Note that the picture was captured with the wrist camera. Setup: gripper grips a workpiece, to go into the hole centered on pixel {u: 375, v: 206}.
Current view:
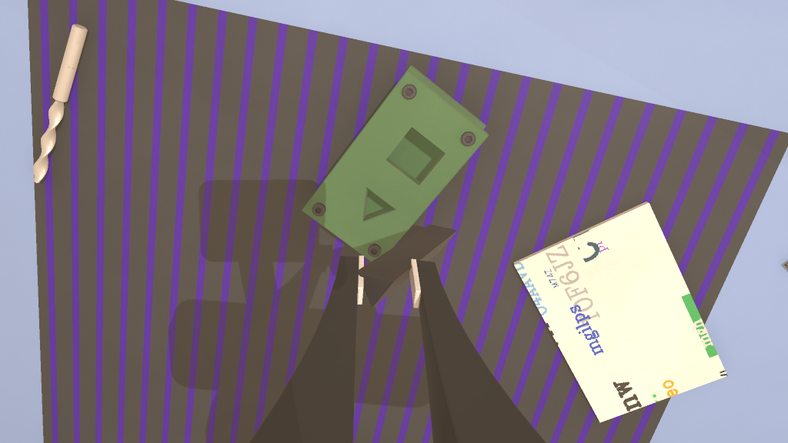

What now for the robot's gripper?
Swing the workpiece's back end 17° right and 5° away from the camera, pivoting on its tip. Roll it 32° clockwise, as seen from its back end. Move the workpiece 28.8 mm left and 2.9 mm toward the camera. Then push it straight in.
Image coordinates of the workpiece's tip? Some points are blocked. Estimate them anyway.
(442, 235)
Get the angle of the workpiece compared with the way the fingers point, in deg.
26°
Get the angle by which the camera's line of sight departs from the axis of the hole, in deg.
20°
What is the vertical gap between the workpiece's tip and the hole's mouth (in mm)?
8.5 mm
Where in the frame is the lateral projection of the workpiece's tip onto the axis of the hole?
(372, 213)
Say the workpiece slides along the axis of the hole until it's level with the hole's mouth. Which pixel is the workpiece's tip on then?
(442, 227)
